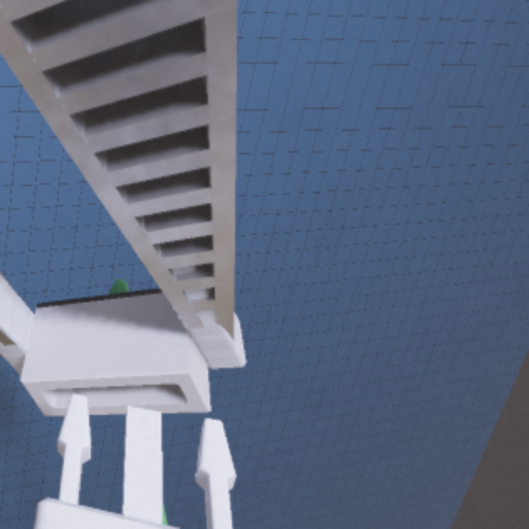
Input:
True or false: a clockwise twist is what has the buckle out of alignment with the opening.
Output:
True
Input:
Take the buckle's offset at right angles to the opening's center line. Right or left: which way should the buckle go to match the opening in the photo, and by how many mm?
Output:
Left, 7 mm
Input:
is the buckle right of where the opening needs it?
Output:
yes
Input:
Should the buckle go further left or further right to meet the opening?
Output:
left
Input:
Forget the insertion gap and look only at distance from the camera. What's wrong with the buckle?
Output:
Too close to the camera.
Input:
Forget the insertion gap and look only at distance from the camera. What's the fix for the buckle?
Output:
Move it away from the camera.
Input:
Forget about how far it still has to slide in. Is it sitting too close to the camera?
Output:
Yes
